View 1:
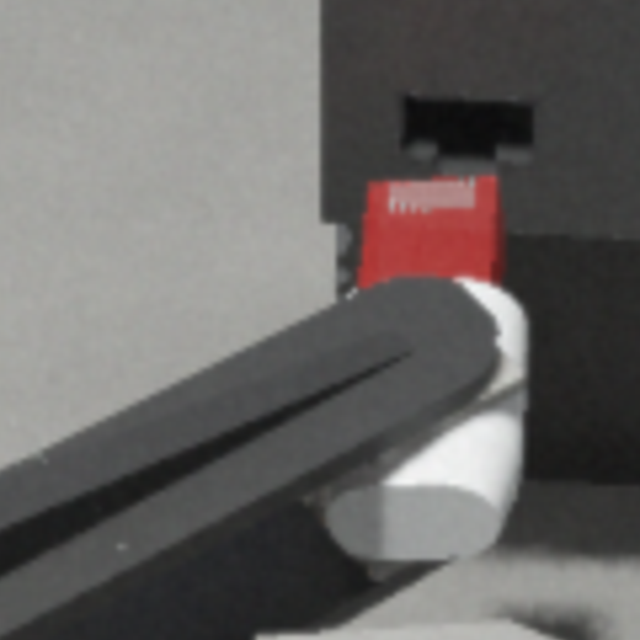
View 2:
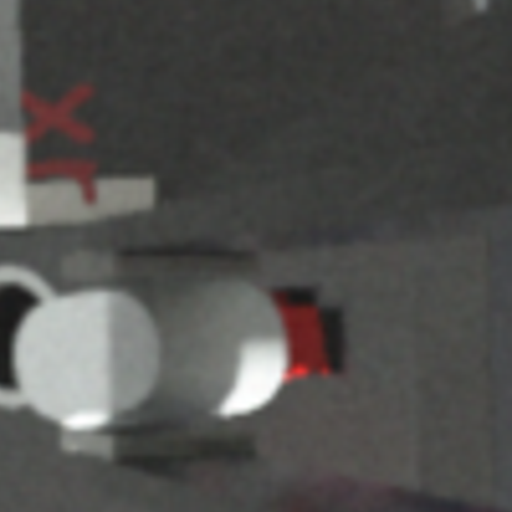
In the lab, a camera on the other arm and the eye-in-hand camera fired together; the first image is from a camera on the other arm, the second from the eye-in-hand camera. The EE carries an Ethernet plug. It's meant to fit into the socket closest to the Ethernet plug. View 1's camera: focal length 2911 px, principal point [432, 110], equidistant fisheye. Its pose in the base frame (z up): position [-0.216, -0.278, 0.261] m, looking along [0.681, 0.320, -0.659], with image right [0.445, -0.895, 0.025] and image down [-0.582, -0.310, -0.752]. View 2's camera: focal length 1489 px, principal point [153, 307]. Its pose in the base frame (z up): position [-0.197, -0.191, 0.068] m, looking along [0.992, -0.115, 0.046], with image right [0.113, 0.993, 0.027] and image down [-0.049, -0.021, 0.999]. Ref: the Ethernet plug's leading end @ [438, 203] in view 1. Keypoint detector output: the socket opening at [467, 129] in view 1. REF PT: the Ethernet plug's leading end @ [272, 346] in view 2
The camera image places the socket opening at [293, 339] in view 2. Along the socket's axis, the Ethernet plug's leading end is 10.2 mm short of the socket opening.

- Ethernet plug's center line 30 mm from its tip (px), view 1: [418, 458]
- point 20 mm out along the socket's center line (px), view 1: [457, 278]
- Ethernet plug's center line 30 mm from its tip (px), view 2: [127, 353]
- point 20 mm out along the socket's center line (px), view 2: [211, 354]
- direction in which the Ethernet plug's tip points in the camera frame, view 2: [0.50, 0.00, 0.87]
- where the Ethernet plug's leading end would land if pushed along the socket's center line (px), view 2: [311, 339]
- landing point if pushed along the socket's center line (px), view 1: [443, 129]

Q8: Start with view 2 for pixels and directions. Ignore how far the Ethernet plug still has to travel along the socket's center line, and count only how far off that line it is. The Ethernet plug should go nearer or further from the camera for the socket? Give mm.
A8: Further, 2 mm.

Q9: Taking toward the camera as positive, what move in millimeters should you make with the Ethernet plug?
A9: -2 mm

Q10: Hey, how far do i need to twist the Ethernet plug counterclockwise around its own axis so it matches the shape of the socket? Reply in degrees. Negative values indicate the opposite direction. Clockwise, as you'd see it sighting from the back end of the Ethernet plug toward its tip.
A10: -9

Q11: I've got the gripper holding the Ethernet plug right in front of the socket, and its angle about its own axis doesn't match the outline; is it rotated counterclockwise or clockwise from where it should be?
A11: It's rotated 9° counterclockwise from where it should be.

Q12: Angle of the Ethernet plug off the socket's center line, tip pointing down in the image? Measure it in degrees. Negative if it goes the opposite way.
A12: +3

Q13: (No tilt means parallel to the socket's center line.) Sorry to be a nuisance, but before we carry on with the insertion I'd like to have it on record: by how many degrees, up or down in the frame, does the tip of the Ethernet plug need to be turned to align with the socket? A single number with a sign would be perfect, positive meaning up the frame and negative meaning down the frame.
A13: +3°

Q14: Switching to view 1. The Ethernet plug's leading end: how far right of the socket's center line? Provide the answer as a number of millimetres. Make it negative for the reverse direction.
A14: -2

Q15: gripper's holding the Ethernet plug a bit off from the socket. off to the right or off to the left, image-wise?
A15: to the left
